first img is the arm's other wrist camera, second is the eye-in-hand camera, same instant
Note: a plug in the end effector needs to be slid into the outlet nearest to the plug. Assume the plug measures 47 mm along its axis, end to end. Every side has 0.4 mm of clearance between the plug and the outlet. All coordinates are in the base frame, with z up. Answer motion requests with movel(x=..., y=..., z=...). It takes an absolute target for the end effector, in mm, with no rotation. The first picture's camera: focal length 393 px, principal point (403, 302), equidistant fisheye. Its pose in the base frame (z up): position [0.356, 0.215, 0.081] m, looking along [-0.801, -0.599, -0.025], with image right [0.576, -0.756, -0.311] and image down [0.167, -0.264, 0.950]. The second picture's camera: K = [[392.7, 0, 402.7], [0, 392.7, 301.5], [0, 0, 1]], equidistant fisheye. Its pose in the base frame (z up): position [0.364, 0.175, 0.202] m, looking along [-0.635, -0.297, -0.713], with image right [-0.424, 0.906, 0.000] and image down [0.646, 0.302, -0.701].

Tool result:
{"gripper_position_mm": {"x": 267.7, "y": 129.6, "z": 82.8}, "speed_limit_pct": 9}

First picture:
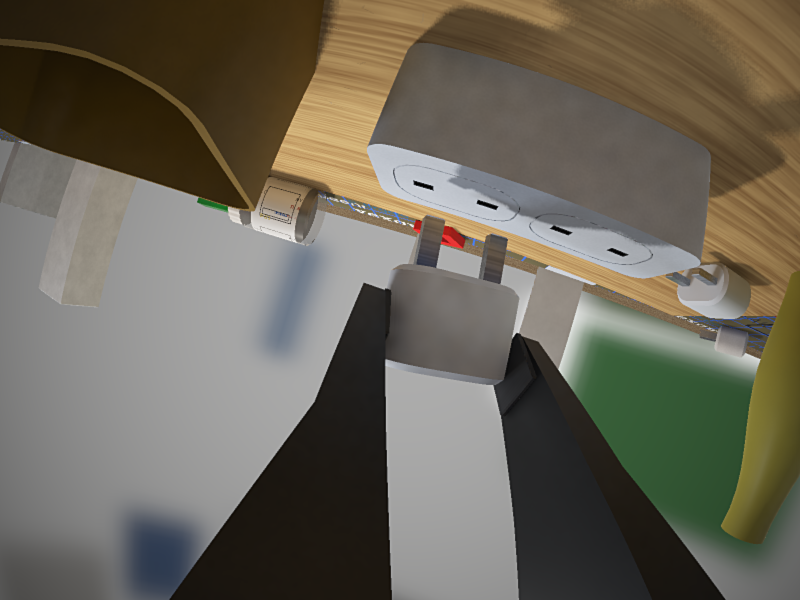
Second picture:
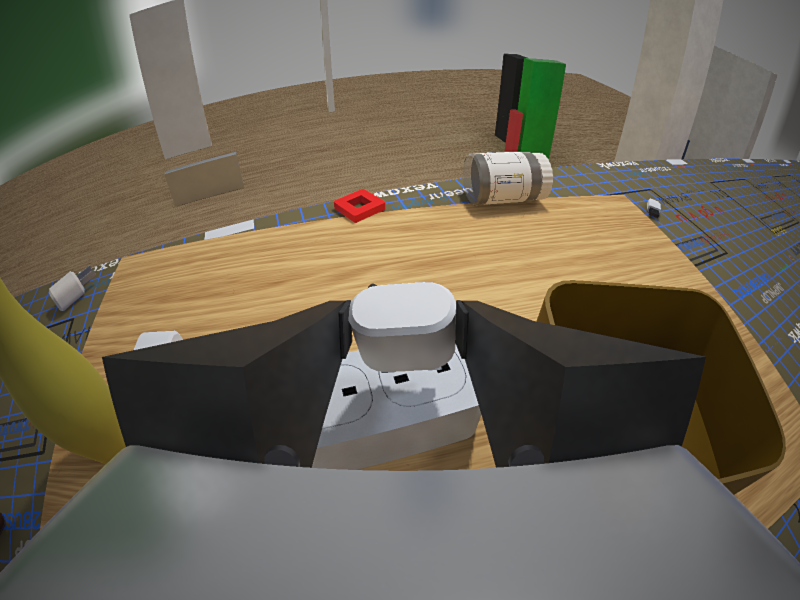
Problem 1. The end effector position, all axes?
{"x": 267.7, "y": 129.6, "z": 82.8}

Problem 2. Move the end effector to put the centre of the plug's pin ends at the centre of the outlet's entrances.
movel(x=261.8, y=133.2, z=72.9)

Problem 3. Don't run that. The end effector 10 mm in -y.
movel(x=267.7, y=119.6, z=82.8)
